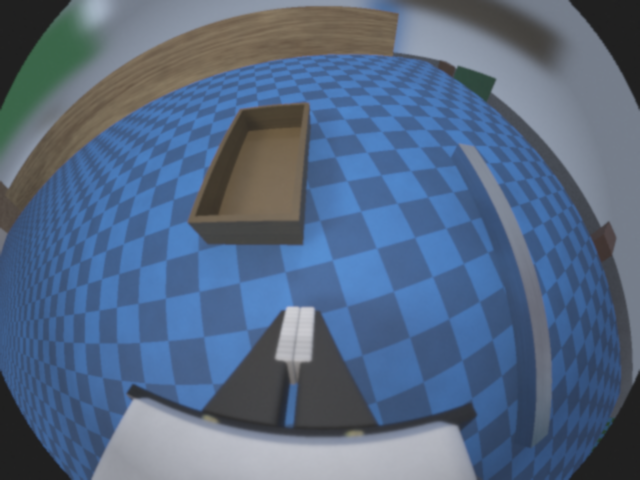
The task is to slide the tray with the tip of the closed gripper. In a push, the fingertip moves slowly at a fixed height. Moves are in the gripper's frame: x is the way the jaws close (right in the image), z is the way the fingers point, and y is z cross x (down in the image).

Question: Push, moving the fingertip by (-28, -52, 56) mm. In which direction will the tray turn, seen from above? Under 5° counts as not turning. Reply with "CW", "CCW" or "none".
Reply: none
